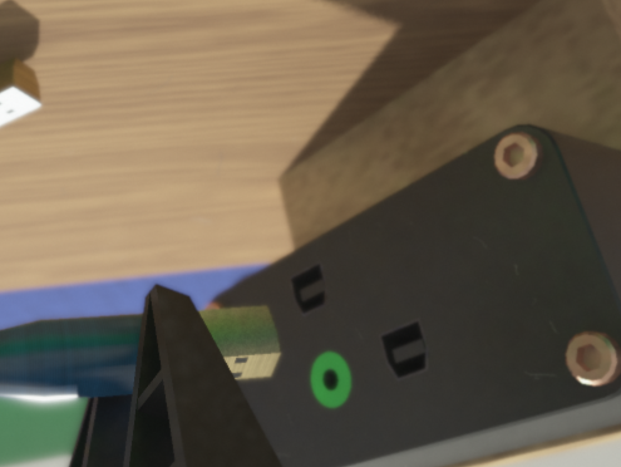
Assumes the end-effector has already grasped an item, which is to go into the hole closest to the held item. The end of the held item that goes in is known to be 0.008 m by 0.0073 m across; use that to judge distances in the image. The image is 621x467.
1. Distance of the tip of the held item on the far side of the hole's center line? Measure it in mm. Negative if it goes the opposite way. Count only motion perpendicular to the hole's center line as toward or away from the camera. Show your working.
Tip at [269, 343], hole at [405, 350]
Gap along the axis ≈ 31.1 mm
Pushed straight in, it lands at [413, 348]
Its miss has a component of 7.8 px closer to the camera
Scale that way ≈ 4.95 px/mm
Offset = 7.8 / 4.95 = 1.6 mm
Answer: -1.6
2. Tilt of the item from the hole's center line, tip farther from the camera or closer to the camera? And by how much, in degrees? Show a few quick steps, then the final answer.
If it were straight, the item would be seen about 48° from end-on
It's seen about 69° from end-on
Its back end leans 69 - 48 = 21° farther from the camera, so its tip points closer to the camera
Answer: 21 deg closer
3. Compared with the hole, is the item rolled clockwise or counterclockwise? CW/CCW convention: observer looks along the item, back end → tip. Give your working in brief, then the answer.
Across its tip, its midline runs from [262, 322] to [277, 364]
Matched to the hole, that would run from [264, 318] to [274, 368]
So it's rolled about 20° counterclockwise
Answer: Counterclockwise
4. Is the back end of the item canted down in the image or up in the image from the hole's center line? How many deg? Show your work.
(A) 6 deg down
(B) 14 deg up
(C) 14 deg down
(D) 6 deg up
Tip at [269, 343]
30 mm back along its center line: [59, 358]
If it were straight, that would be at [85, 337]
The difference has a component of 23.3 px down in the image
At about 7.92 px/mm, that's 23.3 / 7.92 = 2.9 mm
Its back end leans asin(2.9 / 30) = 6° that way, so its tip points up in the image
Answer: A
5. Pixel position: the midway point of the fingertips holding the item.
[142, 331]
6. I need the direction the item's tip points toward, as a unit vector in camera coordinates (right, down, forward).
[0.97, -0.03, 0.24]
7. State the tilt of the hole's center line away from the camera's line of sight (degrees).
40
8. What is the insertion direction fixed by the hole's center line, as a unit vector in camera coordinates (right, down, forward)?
[0.83, 0.12, 0.54]
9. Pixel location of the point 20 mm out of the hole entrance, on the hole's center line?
[317, 348]
